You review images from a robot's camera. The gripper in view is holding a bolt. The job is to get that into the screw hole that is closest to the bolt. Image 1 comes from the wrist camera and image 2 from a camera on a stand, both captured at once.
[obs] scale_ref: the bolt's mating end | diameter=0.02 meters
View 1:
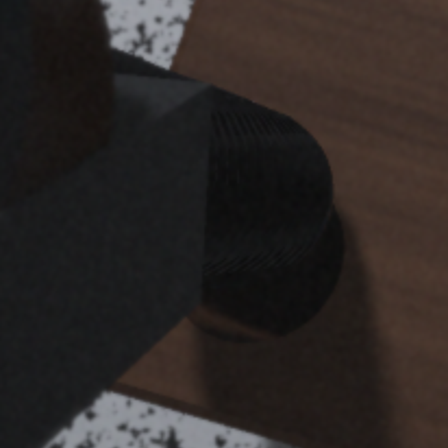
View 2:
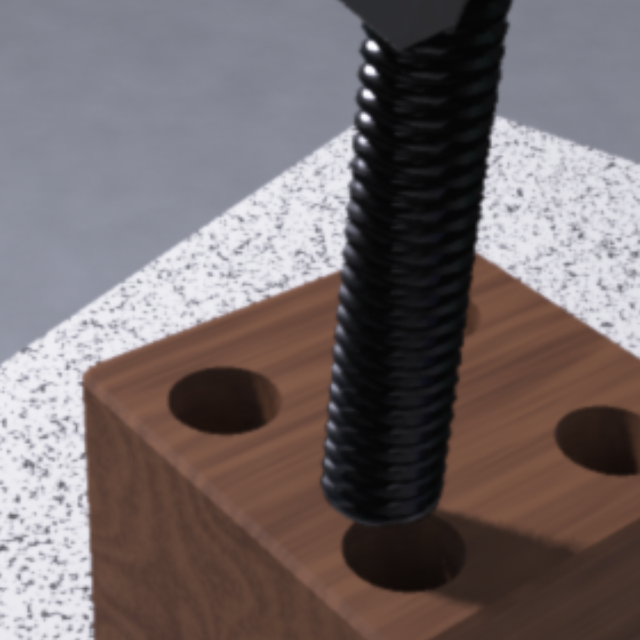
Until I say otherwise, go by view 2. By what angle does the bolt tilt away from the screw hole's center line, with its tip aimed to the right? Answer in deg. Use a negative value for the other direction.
-1
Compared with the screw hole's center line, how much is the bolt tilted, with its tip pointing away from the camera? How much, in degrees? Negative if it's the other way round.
-2
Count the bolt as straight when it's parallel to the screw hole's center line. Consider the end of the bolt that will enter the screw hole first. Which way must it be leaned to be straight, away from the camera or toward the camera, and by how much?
Away from the camera, 2°
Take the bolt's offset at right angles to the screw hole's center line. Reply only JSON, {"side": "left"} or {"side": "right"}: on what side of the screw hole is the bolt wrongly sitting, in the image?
{"side": "left"}
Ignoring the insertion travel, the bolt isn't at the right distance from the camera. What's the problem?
It's too far from the camera.
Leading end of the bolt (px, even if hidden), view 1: (245, 195)
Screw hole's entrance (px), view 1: (253, 251)
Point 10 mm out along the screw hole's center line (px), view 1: (227, 249)
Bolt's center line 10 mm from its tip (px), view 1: (220, 191)
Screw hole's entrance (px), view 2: (404, 549)
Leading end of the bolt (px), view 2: (381, 491)
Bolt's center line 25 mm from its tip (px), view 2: (396, 362)
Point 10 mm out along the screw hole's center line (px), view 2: (408, 501)
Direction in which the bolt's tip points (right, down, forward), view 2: [-0.12, 0.83, 0.55]
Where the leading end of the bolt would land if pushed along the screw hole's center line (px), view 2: (377, 530)
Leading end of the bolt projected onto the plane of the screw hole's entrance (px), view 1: (266, 199)
